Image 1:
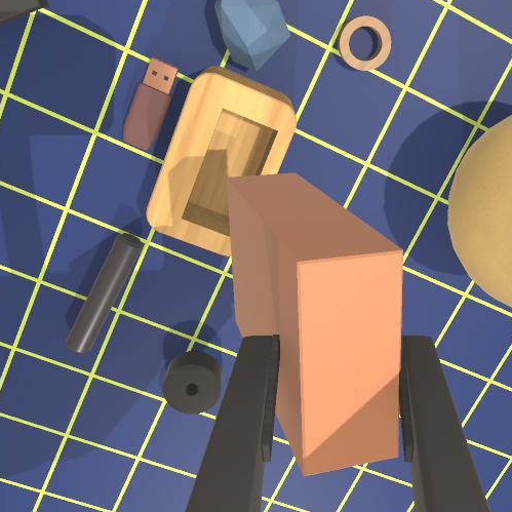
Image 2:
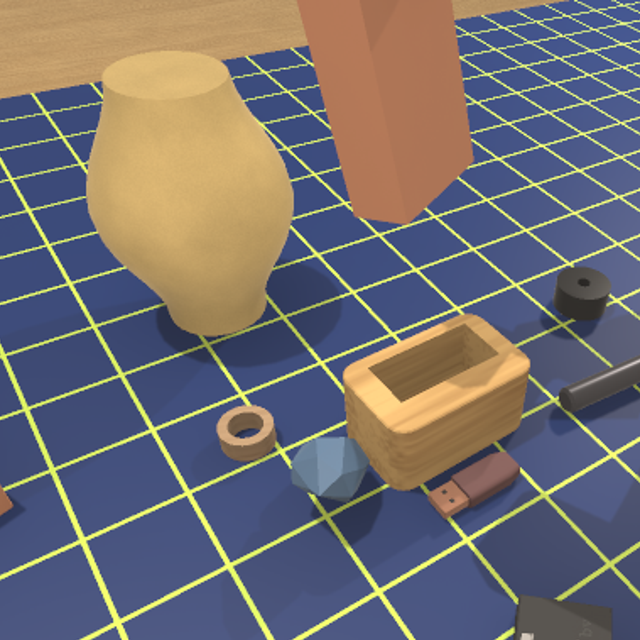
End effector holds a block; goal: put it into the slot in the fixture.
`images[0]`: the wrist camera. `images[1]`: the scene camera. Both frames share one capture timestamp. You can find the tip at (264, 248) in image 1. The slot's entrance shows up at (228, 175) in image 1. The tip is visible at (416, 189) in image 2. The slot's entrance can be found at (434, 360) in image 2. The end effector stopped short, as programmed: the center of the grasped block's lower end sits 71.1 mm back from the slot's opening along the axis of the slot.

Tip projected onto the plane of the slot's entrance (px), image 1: (264, 192)
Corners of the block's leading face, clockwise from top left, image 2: (356, 217), (424, 158), (472, 162), (407, 225)
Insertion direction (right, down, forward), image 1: [-0.11, -0.35, 0.93]
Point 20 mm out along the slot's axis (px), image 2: (436, 323)
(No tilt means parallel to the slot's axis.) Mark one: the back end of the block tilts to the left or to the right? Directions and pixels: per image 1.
right
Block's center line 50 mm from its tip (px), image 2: (387, 42)
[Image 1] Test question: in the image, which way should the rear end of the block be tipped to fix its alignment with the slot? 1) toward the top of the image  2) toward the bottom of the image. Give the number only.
2
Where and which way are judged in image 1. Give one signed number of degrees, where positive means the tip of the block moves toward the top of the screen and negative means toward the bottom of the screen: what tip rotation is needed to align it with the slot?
2
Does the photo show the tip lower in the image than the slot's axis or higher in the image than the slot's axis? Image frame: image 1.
Lower
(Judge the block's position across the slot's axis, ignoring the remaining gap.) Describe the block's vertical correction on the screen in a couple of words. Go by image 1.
Move it up
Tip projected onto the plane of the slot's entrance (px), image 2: (414, 338)
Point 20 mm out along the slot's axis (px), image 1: (226, 187)
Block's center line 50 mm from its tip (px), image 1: (304, 303)
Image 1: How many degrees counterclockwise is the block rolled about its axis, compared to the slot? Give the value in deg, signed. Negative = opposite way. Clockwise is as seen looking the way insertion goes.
24
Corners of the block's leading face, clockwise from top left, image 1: (227, 178), (293, 174), (297, 311), (236, 319)
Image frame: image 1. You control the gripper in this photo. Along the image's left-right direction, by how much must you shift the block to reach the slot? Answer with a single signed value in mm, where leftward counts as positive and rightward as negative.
+14.5 mm
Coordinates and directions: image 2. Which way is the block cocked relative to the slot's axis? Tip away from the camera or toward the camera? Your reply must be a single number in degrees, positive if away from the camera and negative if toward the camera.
-4
